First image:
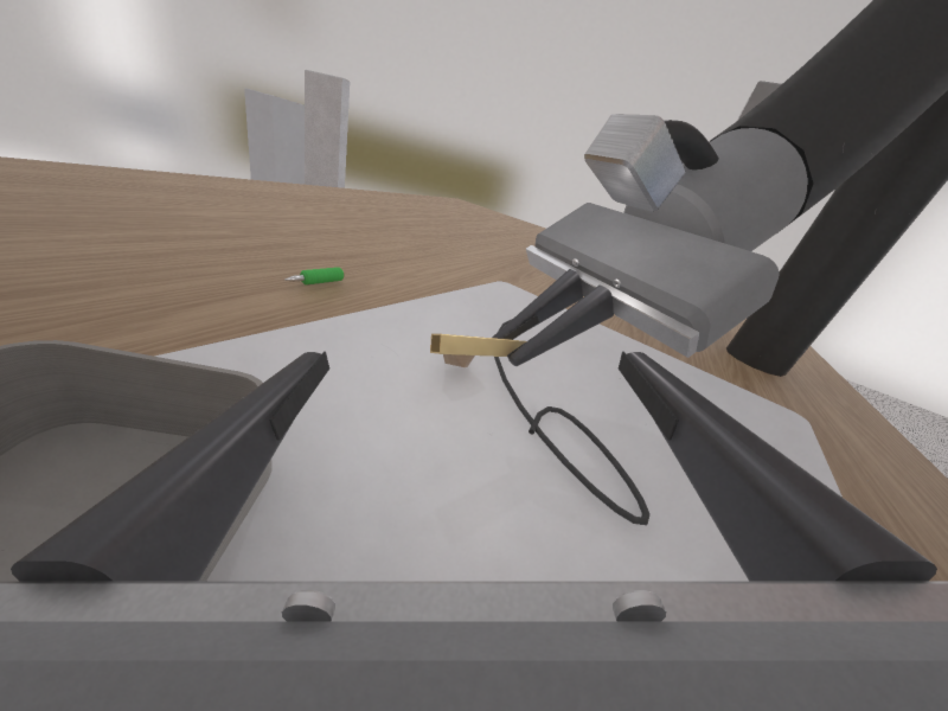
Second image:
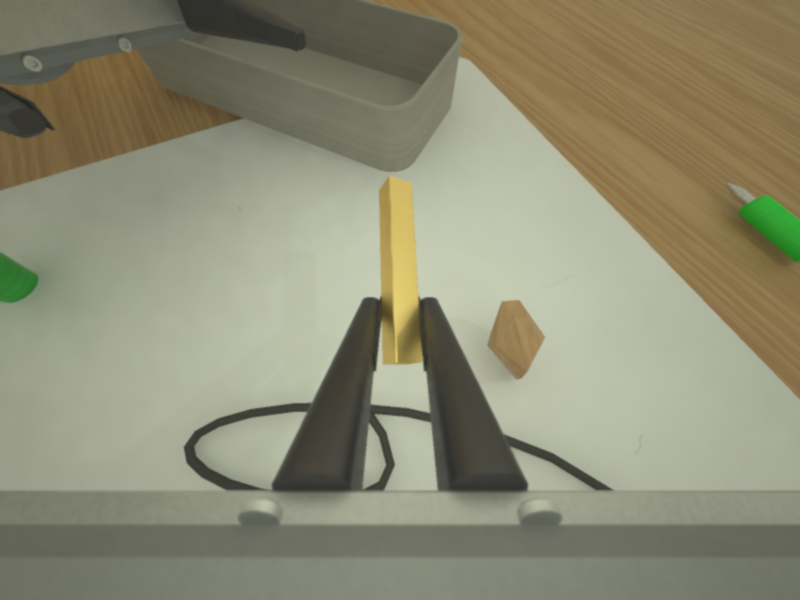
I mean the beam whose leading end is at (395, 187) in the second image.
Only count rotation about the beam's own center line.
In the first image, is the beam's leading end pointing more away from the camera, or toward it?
Toward
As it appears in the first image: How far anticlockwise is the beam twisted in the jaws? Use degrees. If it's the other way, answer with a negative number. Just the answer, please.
28
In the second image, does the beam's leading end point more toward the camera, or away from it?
Away
